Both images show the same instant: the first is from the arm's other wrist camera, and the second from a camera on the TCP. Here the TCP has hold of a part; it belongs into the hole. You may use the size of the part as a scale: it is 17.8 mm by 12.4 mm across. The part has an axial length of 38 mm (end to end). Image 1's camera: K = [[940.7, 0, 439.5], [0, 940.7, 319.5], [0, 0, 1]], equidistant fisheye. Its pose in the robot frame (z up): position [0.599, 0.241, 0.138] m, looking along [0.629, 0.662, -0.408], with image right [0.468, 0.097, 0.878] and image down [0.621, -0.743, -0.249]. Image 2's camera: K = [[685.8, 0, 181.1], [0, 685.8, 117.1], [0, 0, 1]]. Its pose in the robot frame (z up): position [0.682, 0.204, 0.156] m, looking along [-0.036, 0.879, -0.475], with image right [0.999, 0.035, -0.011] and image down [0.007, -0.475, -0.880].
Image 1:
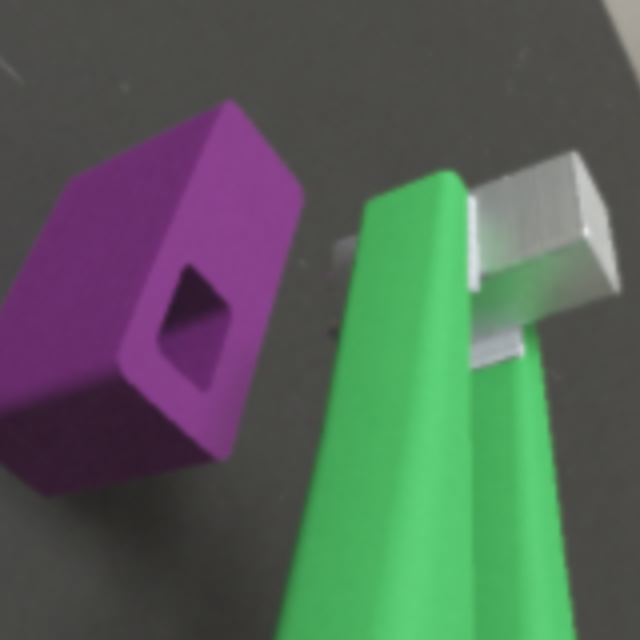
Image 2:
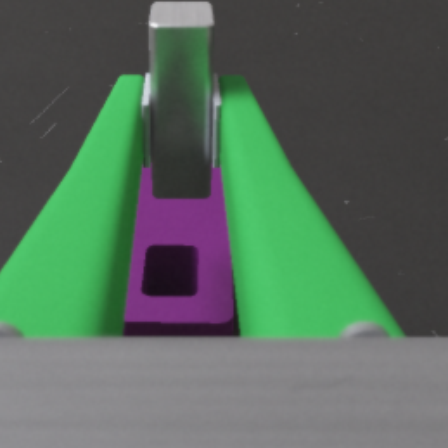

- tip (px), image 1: [351, 308]
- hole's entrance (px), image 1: [196, 327]
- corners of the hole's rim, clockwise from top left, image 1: [186, 258], [234, 310], [207, 397], [153, 346]
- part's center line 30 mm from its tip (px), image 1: [544, 239]
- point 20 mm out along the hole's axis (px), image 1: [296, 294]
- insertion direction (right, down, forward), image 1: [-0.88, 0.25, 0.41]
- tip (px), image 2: [181, 179]
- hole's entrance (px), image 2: [170, 269]
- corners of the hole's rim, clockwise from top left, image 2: [146, 244], [198, 245], [197, 297], [140, 296]
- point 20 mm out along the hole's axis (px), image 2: [169, 202]
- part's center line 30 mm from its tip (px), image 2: [181, 49]
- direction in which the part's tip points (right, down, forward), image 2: [0.00, 0.92, 0.40]
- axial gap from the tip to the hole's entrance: 28 mm
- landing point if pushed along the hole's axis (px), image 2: [182, 278]
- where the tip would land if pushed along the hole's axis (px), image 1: [202, 354]
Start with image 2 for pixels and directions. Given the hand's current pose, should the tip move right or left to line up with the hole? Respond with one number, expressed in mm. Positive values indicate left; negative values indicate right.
3
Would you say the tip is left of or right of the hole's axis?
right
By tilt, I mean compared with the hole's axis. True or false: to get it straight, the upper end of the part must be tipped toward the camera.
True
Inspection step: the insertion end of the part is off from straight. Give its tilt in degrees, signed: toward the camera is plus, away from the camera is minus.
5°
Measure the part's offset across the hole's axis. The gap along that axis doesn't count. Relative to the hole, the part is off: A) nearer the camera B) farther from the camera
A
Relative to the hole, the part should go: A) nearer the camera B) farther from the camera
B
